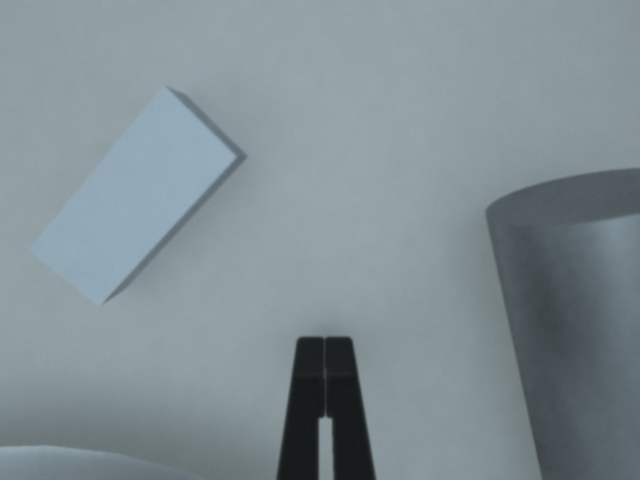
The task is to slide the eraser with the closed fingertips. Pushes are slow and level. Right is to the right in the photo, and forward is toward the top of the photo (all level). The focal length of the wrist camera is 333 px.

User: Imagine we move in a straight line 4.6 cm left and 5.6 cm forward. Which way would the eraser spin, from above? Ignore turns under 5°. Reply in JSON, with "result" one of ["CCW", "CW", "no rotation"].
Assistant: {"result": "CCW"}
